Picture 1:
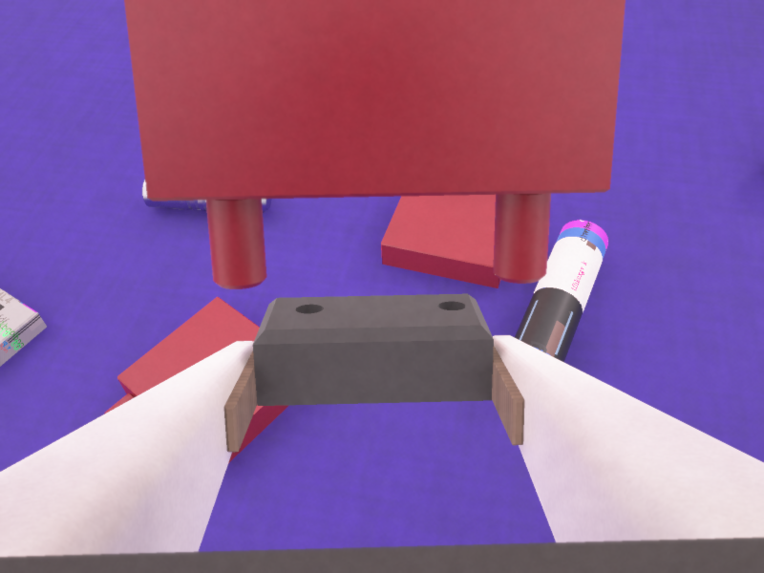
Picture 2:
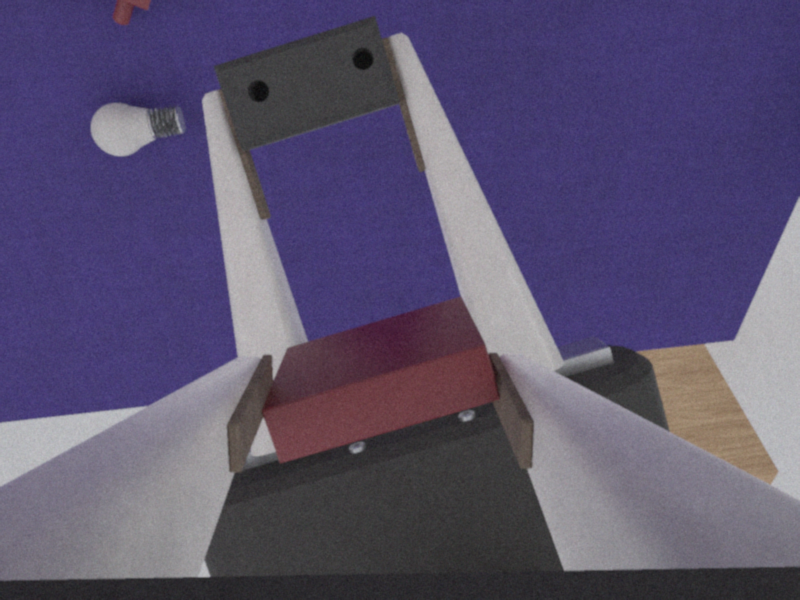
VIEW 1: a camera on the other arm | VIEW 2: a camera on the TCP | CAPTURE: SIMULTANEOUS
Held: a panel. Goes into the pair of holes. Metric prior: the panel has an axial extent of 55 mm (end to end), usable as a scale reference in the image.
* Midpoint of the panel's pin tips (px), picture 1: [380, 280]
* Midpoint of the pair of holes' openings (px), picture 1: [380, 307]
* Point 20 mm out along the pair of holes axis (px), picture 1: [379, 218]
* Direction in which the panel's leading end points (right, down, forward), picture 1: [0.02, 0.95, 0.30]
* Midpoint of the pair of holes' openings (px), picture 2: [310, 75]
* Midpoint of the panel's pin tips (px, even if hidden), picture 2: [380, 332]
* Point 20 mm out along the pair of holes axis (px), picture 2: [303, 69]
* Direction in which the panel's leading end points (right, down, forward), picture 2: [-0.03, -0.22, 0.98]
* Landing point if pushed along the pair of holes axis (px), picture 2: [380, 308]
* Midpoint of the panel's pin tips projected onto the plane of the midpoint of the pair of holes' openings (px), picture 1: [384, 497]

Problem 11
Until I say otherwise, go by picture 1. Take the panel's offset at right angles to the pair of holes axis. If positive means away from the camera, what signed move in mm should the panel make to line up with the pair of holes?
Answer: +71.7 mm

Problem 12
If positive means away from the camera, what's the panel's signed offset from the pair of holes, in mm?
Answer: -71.7 mm

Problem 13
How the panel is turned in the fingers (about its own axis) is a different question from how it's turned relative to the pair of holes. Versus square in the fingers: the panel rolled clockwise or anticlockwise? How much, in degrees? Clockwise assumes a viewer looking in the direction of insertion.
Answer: Anticlockwise, 16 degrees

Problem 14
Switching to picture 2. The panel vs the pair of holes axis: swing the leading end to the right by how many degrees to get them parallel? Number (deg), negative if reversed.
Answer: 0
